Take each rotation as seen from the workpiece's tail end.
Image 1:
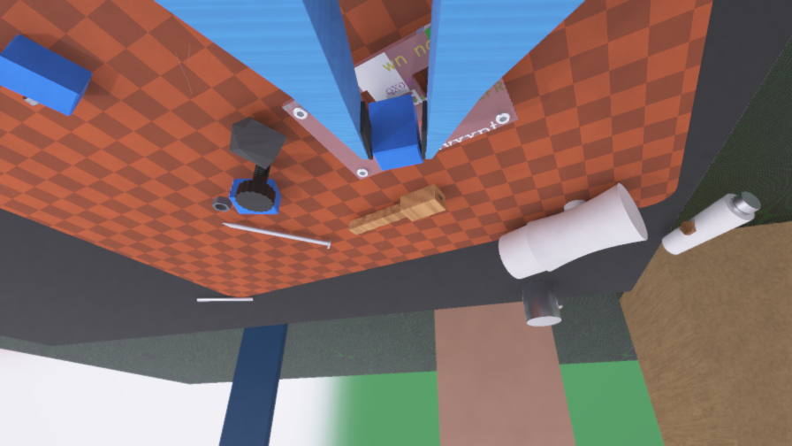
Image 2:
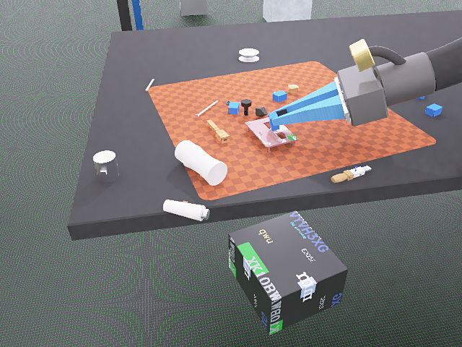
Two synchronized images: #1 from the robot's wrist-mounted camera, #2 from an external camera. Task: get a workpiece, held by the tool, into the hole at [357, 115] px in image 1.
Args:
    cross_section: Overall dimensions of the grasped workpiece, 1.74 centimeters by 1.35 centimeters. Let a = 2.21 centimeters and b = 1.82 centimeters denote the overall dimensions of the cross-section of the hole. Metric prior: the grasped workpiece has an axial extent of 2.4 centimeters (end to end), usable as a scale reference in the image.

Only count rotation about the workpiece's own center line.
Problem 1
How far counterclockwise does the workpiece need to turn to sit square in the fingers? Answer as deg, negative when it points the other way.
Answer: -10
